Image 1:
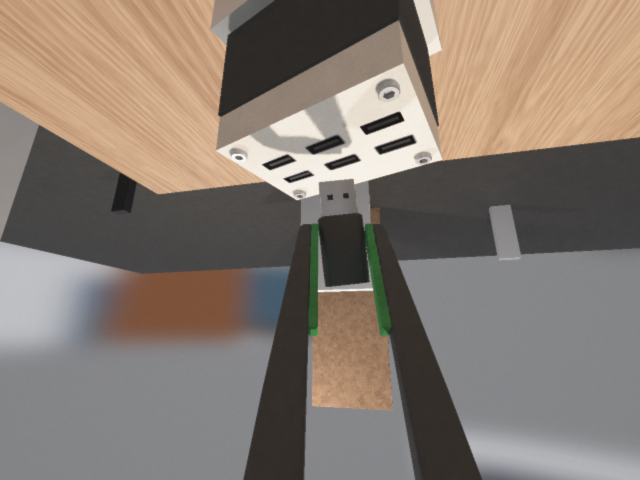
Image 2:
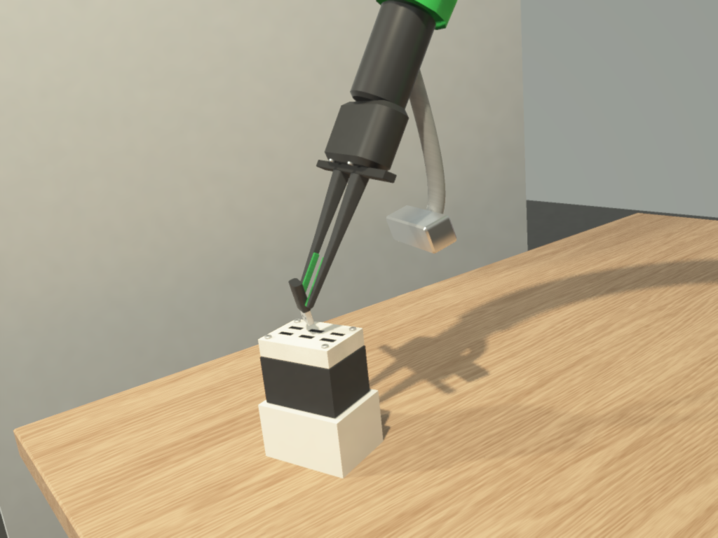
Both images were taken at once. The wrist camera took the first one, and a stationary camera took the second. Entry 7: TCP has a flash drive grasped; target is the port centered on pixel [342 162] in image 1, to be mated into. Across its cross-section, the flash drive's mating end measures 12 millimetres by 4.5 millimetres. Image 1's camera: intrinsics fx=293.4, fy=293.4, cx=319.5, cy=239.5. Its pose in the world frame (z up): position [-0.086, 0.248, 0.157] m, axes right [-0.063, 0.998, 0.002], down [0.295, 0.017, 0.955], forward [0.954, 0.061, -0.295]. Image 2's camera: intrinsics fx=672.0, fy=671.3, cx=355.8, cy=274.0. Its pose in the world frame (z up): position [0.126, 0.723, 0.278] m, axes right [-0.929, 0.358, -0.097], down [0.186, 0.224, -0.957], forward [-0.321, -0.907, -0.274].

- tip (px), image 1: [335, 181]
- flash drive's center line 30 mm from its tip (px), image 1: [345, 269]
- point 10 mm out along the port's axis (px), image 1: [342, 187]
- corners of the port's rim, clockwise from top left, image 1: [323, 164], [354, 153], [360, 160], [330, 170]
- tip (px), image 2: [308, 321]
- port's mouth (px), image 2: [306, 336]
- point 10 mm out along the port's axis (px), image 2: [305, 324]
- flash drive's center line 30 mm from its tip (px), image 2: [297, 288]
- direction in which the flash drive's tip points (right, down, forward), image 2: [0.26, 0.86, 0.45]
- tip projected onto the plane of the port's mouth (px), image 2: [310, 334]
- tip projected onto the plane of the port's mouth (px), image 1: [335, 155]
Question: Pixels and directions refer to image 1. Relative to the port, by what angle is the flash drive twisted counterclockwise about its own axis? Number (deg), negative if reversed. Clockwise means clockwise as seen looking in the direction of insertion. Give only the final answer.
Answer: -32
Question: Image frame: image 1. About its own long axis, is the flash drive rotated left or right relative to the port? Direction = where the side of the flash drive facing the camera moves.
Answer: right
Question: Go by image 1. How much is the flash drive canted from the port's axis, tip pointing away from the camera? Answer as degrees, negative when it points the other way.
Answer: -14
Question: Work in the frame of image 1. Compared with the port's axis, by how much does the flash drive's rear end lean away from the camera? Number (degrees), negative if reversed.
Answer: 14
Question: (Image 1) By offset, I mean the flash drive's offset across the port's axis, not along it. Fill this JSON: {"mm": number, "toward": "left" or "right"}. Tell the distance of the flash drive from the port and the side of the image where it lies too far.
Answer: {"mm": 2.4, "toward": "left"}
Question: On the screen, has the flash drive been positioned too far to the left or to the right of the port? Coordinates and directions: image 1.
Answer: It has been positioned too far to the left.
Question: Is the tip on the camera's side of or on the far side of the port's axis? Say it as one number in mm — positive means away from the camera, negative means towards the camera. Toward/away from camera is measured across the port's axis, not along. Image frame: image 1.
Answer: -4.4
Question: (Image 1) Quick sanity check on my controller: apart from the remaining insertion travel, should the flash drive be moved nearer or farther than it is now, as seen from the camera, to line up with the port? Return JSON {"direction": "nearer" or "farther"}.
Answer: {"direction": "farther"}
